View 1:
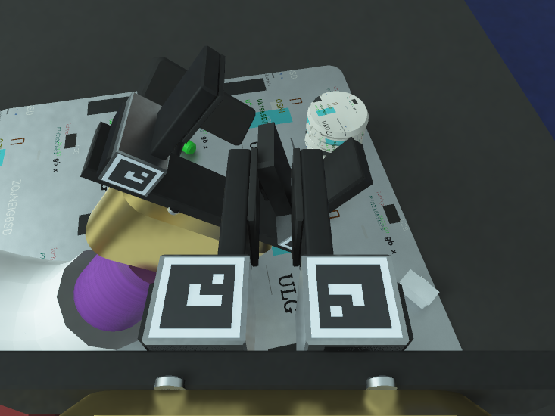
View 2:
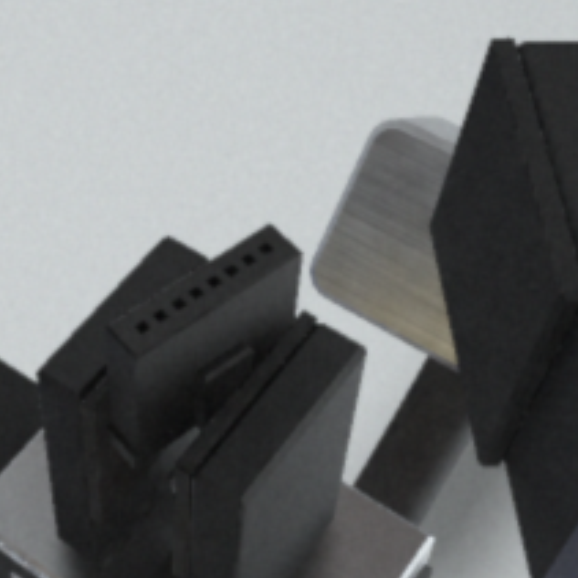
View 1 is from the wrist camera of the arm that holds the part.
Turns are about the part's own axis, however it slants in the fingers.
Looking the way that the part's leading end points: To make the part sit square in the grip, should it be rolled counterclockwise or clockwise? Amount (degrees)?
clockwise, 15.4 deg
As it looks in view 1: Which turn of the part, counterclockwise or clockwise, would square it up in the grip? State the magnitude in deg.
clockwise, 15.4 deg
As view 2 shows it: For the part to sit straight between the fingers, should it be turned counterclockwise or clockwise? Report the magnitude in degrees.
counterclockwise, 15.4 deg
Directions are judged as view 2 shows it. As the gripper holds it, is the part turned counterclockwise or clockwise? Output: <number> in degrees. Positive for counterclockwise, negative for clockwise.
-15.4
